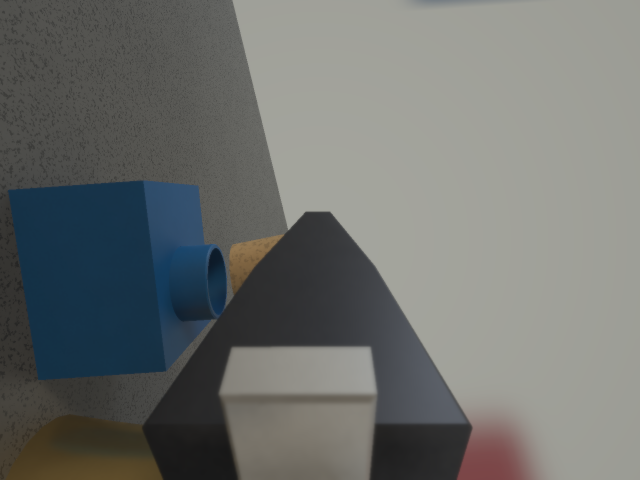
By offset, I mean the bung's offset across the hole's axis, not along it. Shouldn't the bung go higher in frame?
No

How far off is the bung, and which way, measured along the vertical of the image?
1 mm toward the top

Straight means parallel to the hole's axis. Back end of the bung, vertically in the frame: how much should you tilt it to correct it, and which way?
3.5°, down

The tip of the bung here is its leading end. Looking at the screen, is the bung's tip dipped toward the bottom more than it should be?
Yes

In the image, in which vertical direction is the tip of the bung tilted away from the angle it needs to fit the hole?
Down

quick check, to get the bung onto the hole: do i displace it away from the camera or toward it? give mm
away from the camera, 7 mm
